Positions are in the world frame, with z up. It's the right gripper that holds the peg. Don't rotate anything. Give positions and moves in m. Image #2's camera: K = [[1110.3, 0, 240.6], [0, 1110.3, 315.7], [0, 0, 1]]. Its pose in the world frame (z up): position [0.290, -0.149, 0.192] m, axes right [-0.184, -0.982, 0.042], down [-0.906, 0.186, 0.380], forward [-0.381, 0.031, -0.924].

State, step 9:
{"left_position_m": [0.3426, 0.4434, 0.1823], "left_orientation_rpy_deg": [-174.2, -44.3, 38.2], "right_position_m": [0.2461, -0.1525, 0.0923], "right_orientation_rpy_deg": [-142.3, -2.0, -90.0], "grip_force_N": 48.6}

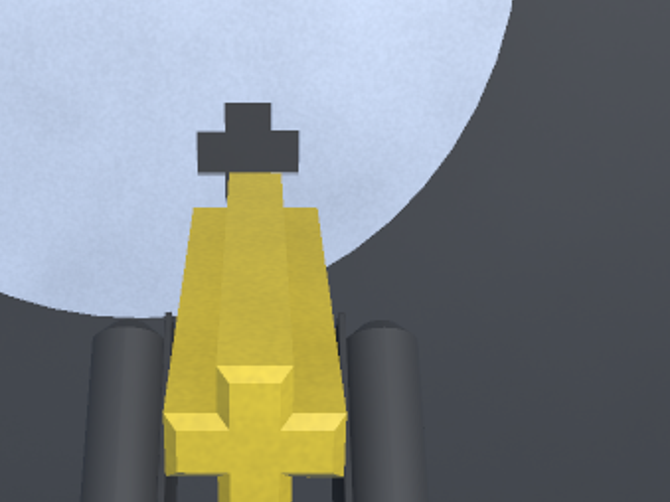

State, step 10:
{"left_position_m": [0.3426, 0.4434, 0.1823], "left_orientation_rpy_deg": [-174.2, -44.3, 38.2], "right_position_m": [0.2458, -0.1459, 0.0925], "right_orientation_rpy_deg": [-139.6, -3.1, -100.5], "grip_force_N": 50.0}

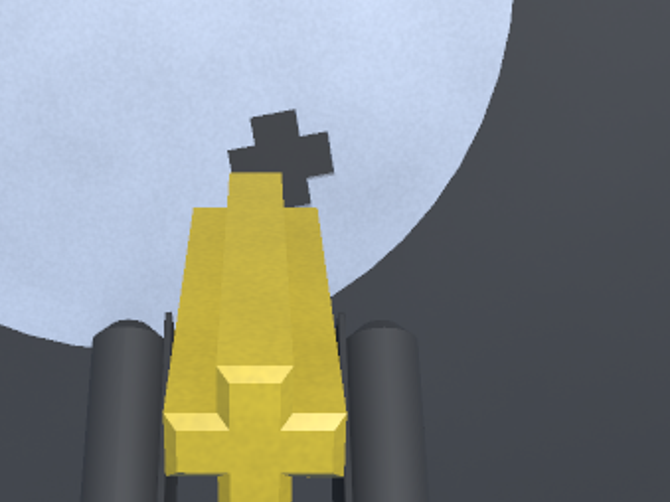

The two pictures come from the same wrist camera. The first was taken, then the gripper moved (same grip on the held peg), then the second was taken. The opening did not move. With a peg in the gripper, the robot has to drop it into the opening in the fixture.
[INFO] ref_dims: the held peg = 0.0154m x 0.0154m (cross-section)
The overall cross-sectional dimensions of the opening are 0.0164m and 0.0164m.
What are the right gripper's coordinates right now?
[0.2458, -0.1459, 0.0925]

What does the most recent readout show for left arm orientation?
[-174.2, -44.3, 38.2]

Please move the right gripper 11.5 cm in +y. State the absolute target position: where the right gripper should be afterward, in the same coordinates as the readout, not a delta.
[0.2458, -0.0309, 0.0925]
